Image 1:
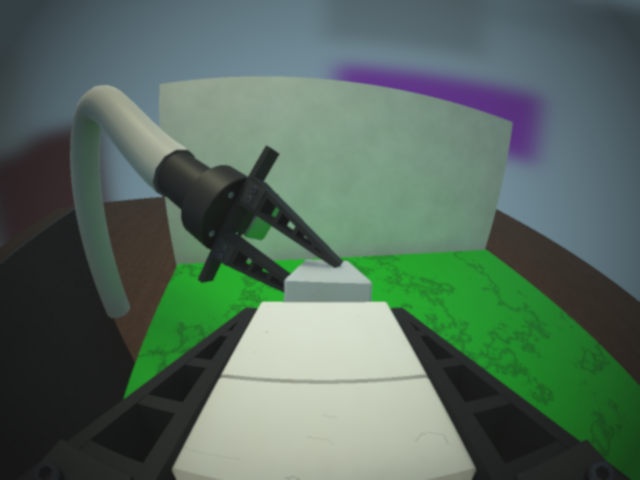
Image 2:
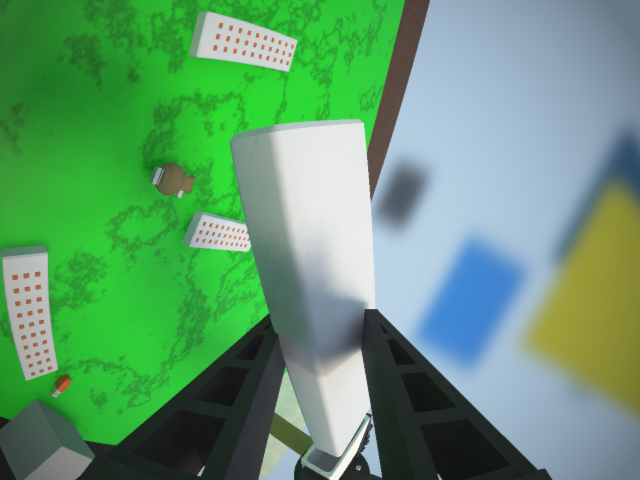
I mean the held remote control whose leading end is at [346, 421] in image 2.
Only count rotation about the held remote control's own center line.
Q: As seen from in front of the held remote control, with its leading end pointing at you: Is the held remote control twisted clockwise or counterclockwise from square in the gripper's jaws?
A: counterclockwise
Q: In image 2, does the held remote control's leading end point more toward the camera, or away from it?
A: away
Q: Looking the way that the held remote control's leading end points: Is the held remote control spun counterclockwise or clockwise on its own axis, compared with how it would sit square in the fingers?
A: clockwise
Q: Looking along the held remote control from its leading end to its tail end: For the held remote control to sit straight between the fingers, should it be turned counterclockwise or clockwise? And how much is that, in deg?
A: clockwise, 29 degrees
